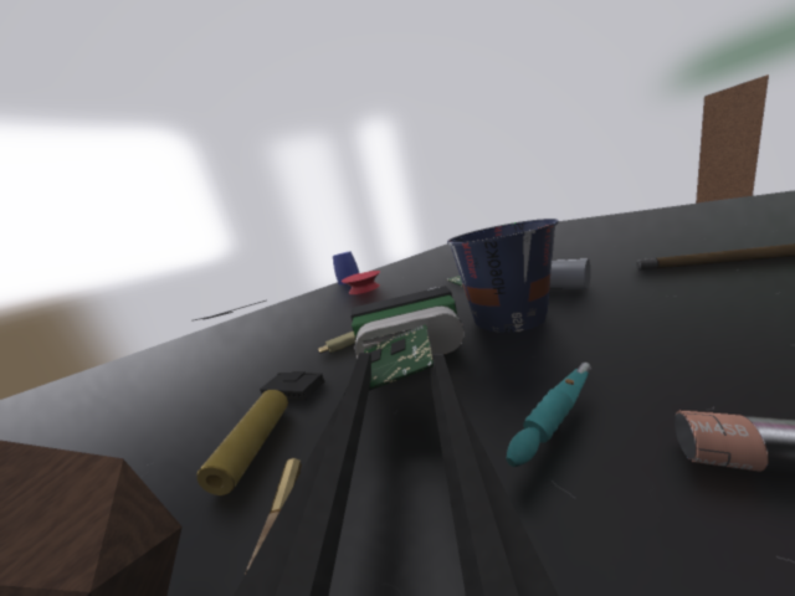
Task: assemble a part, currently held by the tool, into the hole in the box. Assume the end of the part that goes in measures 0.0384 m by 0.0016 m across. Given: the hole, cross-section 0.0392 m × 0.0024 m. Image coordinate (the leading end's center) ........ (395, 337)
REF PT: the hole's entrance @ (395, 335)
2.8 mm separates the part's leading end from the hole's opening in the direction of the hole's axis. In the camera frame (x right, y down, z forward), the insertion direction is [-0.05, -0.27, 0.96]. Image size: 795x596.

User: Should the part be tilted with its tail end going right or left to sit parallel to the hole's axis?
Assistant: right

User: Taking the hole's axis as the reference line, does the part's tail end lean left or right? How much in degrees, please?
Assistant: left, 4°

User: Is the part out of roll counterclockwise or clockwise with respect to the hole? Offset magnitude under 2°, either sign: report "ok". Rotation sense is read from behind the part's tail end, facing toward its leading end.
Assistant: counterclockwise

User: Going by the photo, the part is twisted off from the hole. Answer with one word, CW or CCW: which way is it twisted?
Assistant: CCW

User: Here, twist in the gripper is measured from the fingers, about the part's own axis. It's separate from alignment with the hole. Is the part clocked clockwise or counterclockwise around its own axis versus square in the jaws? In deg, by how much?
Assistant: counterclockwise, 25°
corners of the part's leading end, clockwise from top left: (365, 348), (425, 324), (426, 326), (366, 350)
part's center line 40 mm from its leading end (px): (392, 377)
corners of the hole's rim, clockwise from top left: (362, 341), (426, 326), (427, 330), (363, 345)
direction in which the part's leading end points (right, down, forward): [0.02, -0.29, 0.96]
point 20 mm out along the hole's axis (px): (396, 351)
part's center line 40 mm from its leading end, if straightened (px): (399, 375)
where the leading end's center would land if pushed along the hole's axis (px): (395, 335)
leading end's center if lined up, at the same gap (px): (395, 337)
